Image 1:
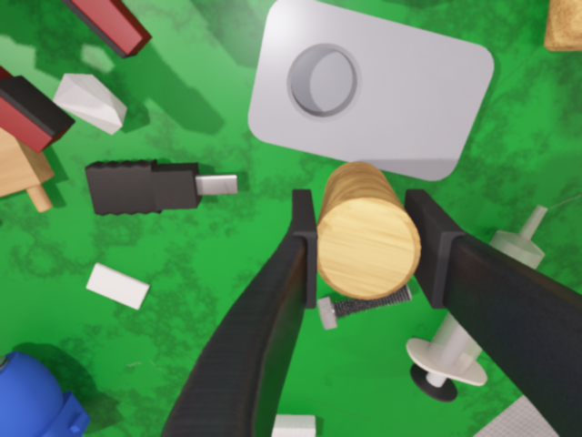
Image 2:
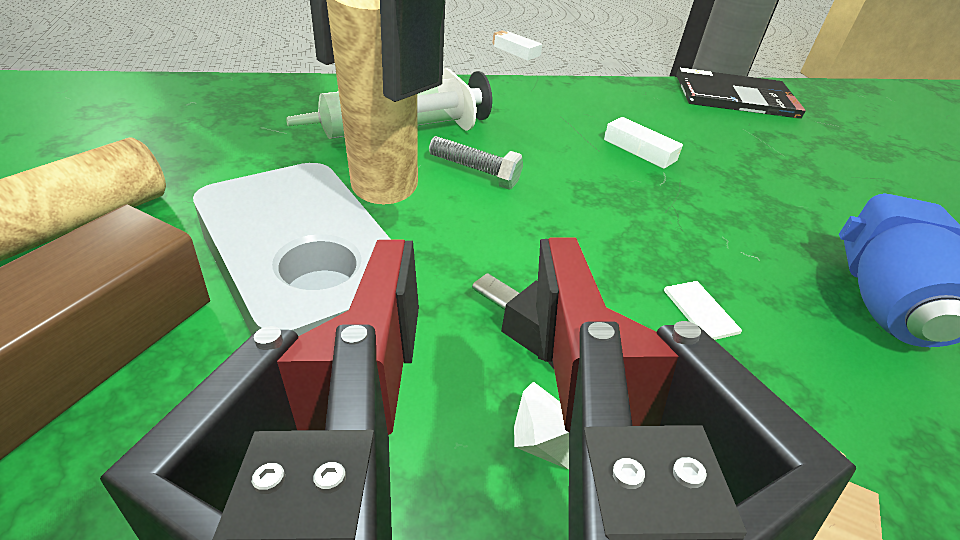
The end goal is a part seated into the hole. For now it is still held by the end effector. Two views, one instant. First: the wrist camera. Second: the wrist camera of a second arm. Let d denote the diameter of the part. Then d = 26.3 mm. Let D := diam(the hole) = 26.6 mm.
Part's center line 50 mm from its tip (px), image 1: (361, 221)
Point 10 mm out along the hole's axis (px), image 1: (326, 86)
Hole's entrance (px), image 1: (324, 84)
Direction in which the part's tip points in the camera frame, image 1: [0.12, -0.25, 0.96]
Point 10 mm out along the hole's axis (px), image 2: (314, 238)
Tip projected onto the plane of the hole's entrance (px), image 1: (354, 186)
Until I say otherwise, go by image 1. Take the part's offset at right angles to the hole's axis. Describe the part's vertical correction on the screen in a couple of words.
Move it up
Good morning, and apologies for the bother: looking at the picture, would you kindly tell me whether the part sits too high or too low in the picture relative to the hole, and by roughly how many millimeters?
Too low, by 43 mm
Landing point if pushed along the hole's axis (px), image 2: (384, 198)
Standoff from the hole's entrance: 7 mm
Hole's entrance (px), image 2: (317, 260)
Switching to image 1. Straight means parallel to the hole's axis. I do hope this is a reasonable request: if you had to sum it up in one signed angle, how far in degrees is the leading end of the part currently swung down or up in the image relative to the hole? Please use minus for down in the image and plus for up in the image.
-8.6°
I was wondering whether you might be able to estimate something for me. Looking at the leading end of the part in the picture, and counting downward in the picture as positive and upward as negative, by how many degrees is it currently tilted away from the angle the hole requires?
+8.6°
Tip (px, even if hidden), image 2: (384, 183)
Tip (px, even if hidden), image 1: (356, 192)
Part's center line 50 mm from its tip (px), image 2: (377, 72)
